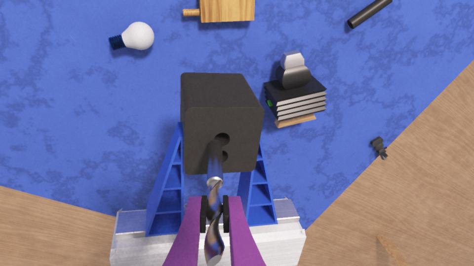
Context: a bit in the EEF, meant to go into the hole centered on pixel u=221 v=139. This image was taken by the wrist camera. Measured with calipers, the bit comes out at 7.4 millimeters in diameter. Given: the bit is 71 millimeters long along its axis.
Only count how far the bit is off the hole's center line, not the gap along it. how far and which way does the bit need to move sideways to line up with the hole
4.2 mm right
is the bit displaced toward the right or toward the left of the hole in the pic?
toward the left
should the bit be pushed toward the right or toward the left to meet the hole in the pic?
toward the right
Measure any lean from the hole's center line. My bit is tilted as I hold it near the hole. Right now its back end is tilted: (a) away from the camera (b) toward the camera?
b
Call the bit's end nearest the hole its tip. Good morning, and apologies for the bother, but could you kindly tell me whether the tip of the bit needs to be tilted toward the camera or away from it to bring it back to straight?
Toward
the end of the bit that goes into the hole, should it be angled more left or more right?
left
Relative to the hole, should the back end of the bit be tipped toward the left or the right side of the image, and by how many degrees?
Toward the right side, 8 degrees
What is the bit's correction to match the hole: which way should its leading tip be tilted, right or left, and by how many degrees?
Left, 8 degrees
